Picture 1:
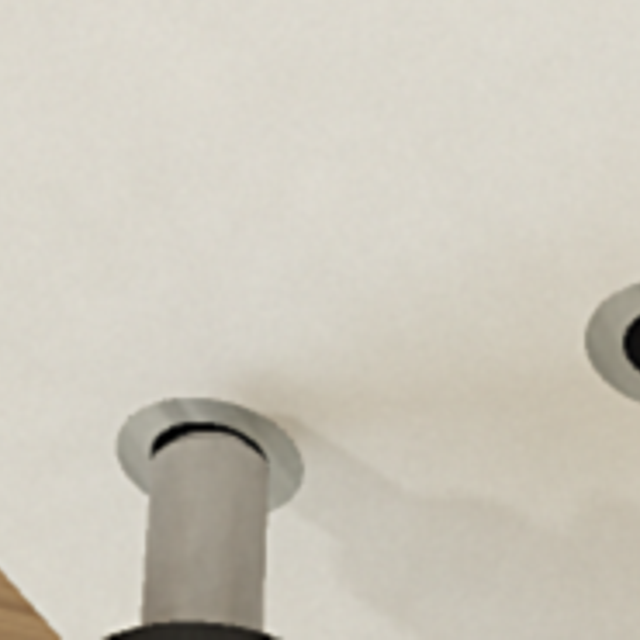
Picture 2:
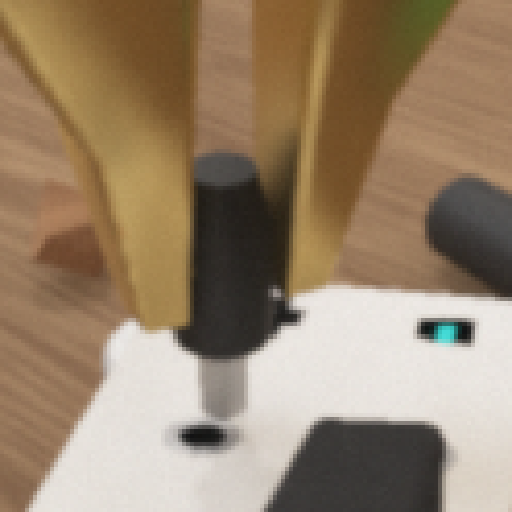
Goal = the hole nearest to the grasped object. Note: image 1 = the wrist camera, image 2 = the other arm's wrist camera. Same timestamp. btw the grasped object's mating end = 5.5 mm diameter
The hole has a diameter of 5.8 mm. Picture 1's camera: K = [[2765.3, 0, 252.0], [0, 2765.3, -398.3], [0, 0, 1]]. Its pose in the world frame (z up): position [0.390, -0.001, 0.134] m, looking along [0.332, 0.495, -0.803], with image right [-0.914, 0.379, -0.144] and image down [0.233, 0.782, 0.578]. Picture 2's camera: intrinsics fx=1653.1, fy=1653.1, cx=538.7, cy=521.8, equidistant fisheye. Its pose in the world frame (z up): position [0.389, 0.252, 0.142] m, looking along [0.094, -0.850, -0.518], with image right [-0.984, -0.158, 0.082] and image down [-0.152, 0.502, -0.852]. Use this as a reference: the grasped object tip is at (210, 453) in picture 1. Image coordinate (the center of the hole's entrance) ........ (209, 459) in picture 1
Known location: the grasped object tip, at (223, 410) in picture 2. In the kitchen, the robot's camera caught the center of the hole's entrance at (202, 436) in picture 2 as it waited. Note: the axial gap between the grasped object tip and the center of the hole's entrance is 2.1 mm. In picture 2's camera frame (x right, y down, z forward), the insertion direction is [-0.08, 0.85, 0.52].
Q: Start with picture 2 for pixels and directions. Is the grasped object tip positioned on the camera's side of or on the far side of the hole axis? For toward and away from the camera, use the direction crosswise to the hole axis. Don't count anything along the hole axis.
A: Far side

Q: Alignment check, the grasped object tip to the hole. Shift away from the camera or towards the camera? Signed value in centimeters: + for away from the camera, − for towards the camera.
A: -0.22

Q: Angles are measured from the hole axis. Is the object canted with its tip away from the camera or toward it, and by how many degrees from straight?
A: Tip away from the camera, 10°

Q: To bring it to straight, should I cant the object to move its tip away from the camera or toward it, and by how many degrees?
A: Tip toward the camera, 10°

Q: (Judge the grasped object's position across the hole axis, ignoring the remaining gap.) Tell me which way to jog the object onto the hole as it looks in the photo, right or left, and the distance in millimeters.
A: Left, 2.5 millimeters

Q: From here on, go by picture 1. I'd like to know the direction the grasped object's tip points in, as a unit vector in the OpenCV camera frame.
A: [0.03, -0.68, 0.73]

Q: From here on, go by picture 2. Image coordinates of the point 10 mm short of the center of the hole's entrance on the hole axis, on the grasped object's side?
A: (200, 356)

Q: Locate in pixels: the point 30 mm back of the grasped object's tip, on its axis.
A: (222, 180)

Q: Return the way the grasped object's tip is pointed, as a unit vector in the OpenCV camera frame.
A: [-0.11, 0.75, 0.65]

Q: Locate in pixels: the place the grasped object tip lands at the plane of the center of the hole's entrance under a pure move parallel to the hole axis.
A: (223, 426)

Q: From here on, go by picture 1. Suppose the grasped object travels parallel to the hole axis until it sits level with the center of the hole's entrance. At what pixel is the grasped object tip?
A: (217, 416)
